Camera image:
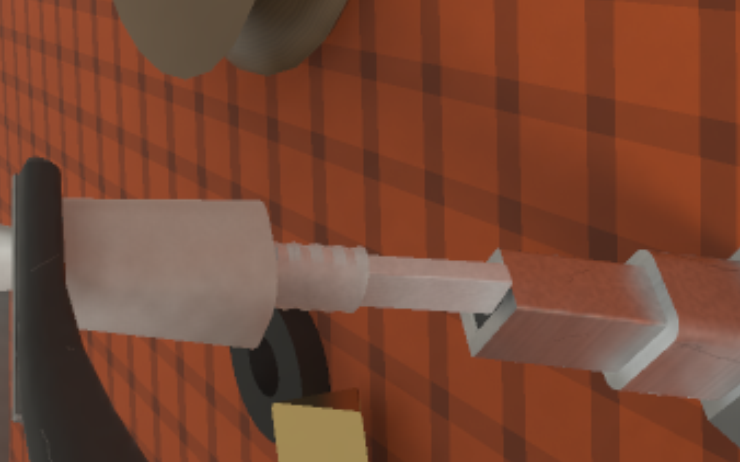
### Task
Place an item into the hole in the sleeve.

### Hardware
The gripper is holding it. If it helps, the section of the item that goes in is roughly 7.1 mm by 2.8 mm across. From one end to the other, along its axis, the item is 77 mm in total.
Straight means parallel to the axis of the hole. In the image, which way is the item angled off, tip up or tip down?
Tip up

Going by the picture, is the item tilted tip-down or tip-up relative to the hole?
tip-up
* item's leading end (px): (498, 289)
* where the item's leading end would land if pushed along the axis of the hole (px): (501, 289)

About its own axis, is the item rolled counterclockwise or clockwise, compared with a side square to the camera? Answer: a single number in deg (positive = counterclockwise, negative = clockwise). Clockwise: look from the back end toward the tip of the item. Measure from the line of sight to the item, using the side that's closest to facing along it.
33.9

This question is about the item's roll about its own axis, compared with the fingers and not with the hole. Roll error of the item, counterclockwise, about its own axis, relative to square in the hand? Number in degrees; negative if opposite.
-5.5
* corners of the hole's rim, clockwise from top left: (495, 275), (502, 299), (475, 330), (469, 307)
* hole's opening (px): (485, 303)

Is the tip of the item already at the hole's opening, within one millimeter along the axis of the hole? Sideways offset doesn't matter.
yes

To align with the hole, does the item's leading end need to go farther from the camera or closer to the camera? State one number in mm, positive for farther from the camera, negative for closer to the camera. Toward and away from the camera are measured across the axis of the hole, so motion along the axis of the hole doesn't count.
3.9

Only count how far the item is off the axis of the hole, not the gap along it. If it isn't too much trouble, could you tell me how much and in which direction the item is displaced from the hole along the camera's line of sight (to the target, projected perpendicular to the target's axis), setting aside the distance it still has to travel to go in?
3.9 mm toward the camera
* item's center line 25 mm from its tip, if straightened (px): (298, 265)

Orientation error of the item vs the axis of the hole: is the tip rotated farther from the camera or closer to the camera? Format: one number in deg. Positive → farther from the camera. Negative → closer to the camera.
-2.0

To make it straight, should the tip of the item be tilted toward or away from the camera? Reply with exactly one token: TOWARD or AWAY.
AWAY
